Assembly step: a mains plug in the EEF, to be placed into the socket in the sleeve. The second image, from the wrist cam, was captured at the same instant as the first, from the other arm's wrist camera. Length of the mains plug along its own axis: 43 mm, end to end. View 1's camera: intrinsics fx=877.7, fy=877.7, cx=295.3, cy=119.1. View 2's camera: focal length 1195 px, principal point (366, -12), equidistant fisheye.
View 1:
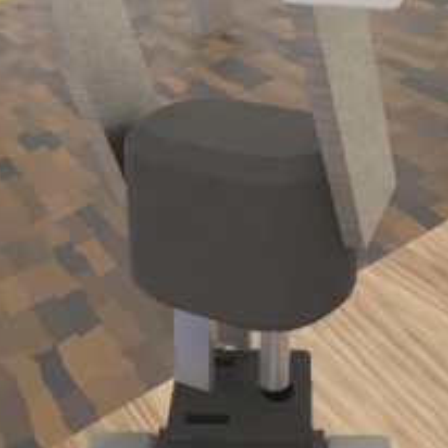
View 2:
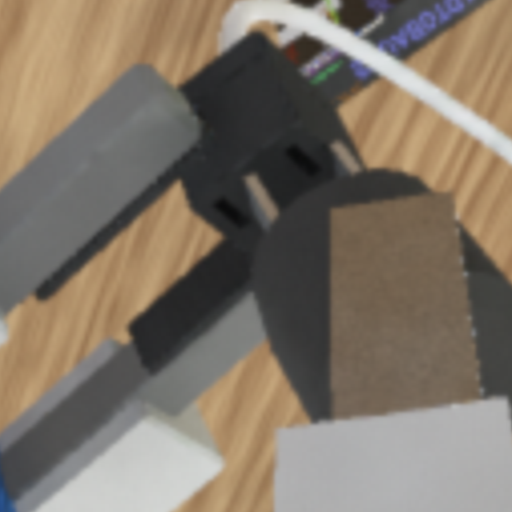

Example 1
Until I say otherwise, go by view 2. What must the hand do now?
Tilt the mains plug's back end 7 deg left and 3 deg farther from the camera, pivoting on its leading end. Roll it 26 deg counterclockwise, as seen from its back end. Move the mains plug 2 mm left and 1 mm farther from the camera. Then guide it straight in.

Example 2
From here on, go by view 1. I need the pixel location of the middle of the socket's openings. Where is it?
(242, 389)

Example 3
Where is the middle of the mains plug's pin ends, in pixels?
(242, 373)

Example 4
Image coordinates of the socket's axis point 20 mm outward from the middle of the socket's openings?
(240, 290)

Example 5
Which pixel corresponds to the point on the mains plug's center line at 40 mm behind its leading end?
(242, 145)

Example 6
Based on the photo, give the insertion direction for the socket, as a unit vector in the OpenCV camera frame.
[-0.02, 0.89, 0.45]

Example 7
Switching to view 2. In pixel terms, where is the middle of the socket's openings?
(288, 205)

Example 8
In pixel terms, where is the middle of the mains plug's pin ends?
(302, 203)

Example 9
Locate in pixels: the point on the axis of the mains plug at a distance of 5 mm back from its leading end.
(316, 223)

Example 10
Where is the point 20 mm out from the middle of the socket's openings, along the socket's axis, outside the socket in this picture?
(327, 303)

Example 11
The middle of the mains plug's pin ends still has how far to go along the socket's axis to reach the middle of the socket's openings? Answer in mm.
1 mm

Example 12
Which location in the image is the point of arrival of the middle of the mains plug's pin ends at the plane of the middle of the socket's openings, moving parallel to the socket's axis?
(300, 196)

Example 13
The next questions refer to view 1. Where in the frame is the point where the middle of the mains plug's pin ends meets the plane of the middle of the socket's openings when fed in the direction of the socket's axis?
(242, 380)

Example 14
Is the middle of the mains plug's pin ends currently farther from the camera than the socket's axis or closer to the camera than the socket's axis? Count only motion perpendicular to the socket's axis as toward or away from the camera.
Farther
